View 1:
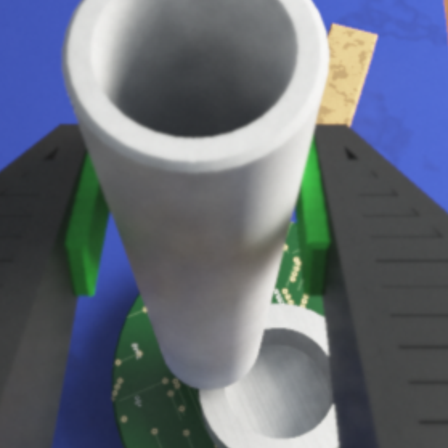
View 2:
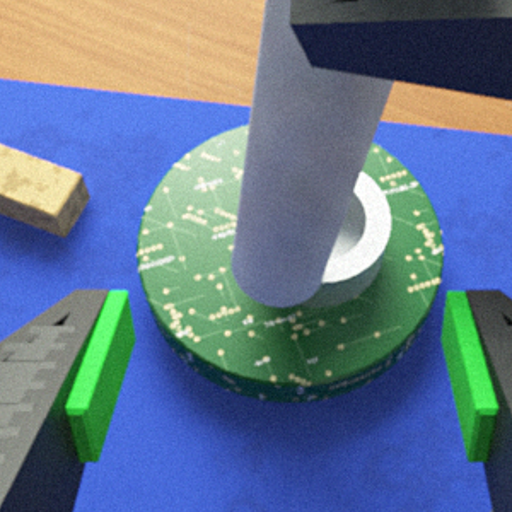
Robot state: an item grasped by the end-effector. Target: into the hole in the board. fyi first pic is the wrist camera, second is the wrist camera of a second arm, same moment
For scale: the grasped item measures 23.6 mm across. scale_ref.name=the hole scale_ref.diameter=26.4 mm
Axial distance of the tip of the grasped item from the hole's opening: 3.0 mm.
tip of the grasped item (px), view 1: (210,338)
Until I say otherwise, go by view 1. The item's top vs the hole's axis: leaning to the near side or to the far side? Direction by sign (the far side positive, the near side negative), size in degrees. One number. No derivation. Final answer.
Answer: -7
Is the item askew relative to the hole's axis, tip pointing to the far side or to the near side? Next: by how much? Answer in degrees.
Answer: far side, 7°
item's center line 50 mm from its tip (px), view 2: (308,139)
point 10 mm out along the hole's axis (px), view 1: (282,369)
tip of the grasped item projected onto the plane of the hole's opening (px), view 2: (278,270)
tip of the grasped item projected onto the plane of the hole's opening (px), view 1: (210,342)
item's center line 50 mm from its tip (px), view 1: (207,282)
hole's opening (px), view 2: (317,217)
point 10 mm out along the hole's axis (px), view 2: (319,196)
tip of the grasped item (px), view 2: (278,264)
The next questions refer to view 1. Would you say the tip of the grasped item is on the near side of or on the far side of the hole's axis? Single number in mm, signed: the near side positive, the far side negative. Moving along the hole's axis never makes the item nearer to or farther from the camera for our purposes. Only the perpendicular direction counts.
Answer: -8
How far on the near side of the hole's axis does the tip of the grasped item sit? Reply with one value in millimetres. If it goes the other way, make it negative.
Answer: -8
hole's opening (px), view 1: (280,381)
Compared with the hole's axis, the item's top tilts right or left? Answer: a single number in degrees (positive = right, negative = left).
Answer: 1
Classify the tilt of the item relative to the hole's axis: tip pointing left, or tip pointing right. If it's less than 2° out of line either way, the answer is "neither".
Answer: neither
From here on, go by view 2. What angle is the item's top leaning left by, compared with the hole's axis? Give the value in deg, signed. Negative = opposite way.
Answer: -7
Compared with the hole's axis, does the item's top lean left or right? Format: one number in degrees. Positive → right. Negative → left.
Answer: 7
